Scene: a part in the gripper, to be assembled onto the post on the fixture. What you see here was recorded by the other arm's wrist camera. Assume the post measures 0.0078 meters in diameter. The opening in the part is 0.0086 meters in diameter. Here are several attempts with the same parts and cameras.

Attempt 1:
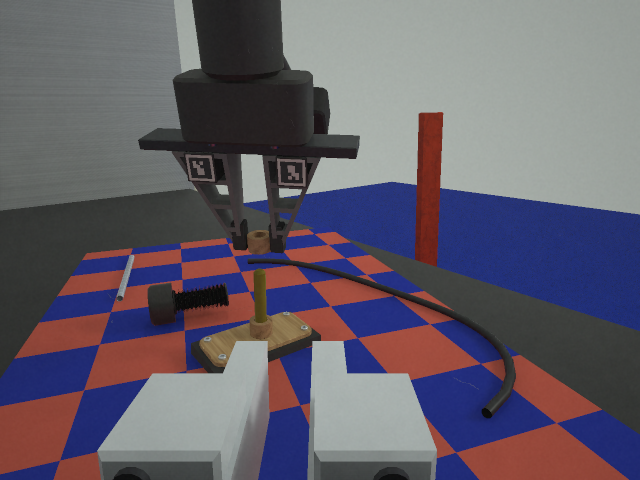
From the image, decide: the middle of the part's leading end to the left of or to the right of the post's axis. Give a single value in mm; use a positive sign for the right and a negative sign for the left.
1.0
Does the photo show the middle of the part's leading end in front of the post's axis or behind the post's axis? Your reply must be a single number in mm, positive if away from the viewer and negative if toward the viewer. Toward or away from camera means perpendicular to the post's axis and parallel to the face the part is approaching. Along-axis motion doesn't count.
3.4
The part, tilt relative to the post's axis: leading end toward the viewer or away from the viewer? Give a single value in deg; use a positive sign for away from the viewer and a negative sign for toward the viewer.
5
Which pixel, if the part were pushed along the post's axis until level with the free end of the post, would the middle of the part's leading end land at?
(260, 267)
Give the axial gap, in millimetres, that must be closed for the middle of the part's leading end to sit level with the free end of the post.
12.6 mm

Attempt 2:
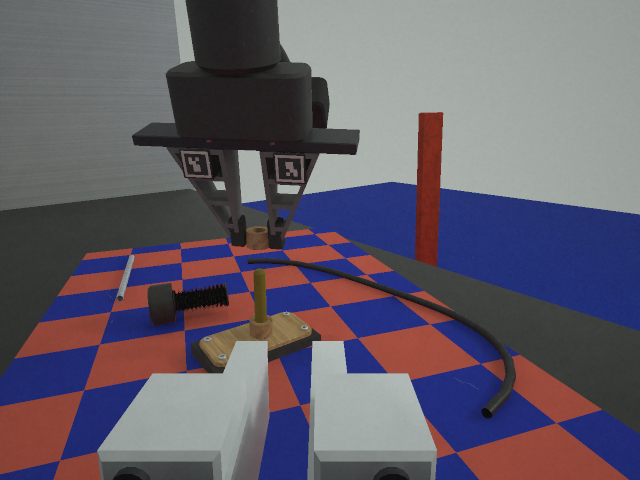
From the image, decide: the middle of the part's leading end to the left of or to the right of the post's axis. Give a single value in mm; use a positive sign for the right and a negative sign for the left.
0.0
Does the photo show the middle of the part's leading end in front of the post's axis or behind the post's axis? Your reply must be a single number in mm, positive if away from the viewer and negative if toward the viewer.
0.0
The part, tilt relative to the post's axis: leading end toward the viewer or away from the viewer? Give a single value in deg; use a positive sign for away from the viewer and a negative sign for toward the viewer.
0
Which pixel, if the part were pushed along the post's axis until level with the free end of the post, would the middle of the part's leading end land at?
(259, 269)
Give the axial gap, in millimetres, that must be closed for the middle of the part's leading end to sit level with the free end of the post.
16.4 mm

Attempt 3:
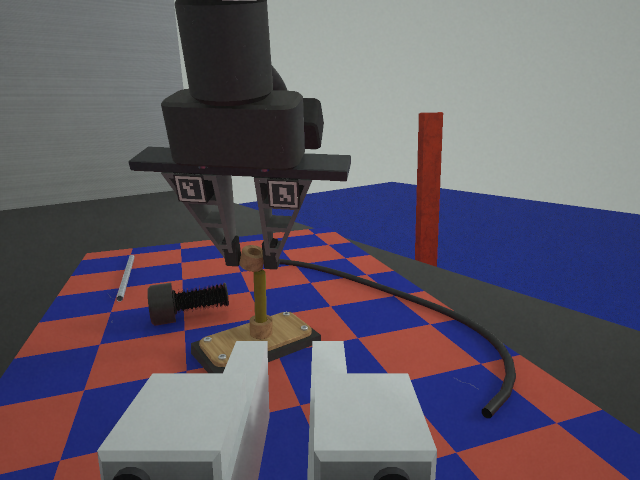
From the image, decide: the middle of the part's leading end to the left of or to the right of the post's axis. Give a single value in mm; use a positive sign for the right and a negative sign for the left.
-5.1
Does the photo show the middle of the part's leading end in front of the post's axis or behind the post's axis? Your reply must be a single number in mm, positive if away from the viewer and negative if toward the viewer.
2.2
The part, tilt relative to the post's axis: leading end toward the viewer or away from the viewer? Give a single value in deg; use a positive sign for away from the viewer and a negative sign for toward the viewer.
11
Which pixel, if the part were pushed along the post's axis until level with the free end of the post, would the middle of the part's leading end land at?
(251, 268)
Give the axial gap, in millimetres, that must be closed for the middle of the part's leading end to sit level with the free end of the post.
2.6 mm

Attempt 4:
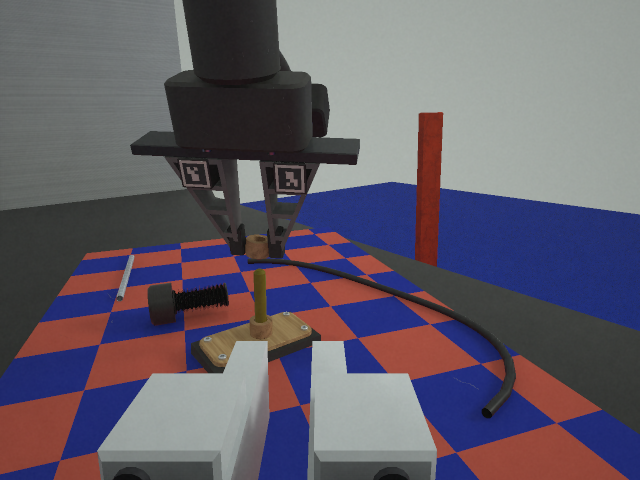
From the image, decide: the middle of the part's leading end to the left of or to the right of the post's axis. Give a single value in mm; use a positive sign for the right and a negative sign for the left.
-0.8
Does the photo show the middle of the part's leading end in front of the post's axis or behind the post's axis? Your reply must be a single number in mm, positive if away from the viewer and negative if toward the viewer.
-3.6
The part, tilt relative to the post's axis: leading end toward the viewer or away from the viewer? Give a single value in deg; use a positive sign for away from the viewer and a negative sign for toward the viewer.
2
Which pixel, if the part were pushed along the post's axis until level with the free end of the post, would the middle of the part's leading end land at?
(258, 272)
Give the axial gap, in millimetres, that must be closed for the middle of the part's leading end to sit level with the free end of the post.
12.0 mm

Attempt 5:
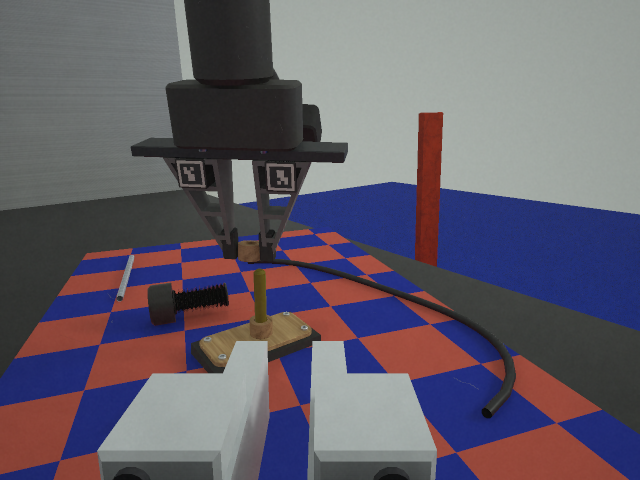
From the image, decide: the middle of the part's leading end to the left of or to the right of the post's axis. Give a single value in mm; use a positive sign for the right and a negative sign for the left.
-5.7
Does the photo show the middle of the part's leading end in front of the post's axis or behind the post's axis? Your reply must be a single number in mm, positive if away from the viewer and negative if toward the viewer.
1.5
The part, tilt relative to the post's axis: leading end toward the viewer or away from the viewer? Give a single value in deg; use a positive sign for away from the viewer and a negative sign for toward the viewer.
-6
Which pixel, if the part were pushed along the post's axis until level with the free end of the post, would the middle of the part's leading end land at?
(250, 269)
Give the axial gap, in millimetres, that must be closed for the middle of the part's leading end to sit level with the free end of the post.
7.2 mm

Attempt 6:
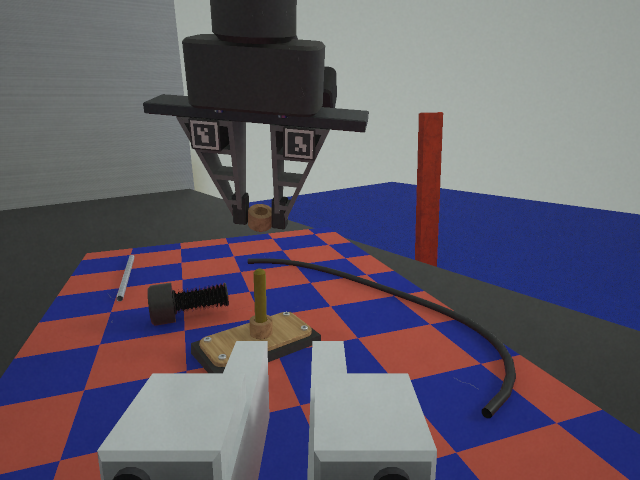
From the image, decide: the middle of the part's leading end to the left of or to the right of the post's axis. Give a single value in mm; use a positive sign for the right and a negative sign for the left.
1.2
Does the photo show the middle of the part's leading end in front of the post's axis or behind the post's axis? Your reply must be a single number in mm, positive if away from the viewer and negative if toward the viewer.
4.6
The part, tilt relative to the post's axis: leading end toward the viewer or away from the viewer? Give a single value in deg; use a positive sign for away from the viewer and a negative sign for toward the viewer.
20
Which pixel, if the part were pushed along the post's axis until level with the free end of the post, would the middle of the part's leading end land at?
(261, 267)
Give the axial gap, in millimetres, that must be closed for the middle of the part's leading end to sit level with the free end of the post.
29.0 mm

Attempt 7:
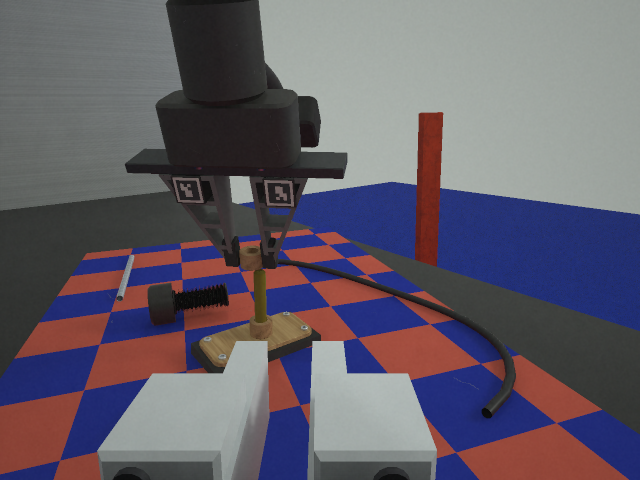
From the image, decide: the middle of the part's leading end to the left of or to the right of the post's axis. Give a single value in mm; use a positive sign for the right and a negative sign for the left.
-4.3
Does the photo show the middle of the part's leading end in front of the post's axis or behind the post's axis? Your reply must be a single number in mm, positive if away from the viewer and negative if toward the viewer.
1.3
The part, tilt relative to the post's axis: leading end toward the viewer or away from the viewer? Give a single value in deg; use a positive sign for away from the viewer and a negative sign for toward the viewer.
4
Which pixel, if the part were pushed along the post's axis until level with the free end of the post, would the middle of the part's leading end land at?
(252, 269)
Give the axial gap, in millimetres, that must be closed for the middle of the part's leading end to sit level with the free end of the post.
2.8 mm

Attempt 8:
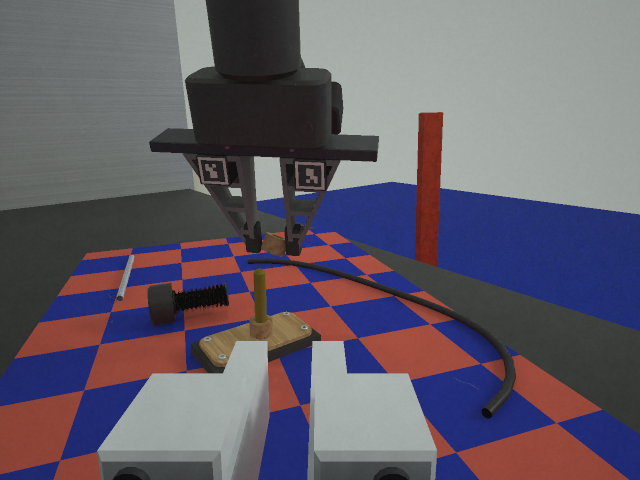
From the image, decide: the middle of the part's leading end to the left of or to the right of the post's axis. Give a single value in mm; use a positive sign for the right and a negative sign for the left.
8.2
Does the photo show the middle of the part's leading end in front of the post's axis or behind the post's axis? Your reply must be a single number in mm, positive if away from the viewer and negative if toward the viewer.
-4.7
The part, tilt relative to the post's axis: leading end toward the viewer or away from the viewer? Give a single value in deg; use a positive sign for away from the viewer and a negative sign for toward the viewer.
-12
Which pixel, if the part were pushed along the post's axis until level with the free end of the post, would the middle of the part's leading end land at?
(272, 272)
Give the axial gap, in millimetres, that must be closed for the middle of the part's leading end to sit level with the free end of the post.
13.6 mm
